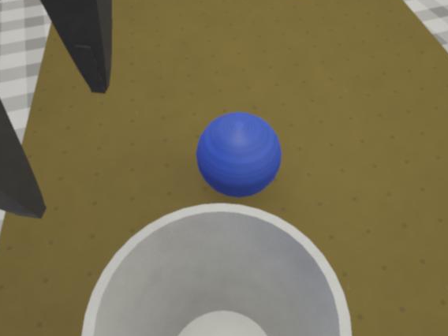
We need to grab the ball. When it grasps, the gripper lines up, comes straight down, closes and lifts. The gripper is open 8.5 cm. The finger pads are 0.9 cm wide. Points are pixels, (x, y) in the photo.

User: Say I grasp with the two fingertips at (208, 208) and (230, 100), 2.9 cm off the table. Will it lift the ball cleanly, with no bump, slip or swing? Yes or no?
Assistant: Yes
